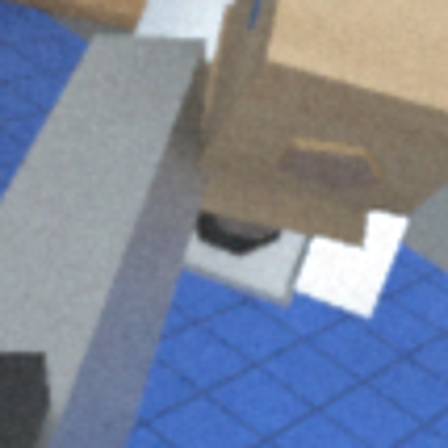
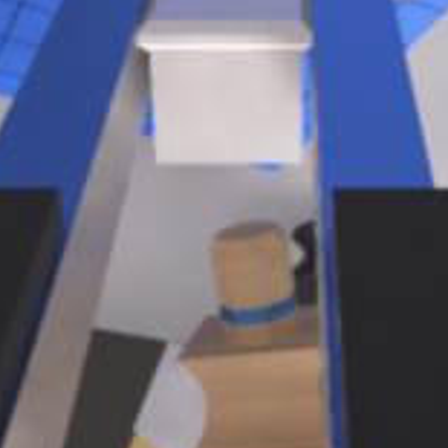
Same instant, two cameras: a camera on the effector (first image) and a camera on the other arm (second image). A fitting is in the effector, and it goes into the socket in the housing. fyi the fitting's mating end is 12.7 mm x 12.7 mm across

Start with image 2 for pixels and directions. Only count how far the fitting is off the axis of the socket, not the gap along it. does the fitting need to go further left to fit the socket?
yes
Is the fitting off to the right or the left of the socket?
It's off to the right.
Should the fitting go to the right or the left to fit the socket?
It should go to the left.
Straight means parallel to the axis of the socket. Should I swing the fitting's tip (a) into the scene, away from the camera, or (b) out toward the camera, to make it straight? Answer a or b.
b
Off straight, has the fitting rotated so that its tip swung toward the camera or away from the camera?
Away from the camera
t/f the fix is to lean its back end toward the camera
false
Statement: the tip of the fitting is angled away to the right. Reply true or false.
false
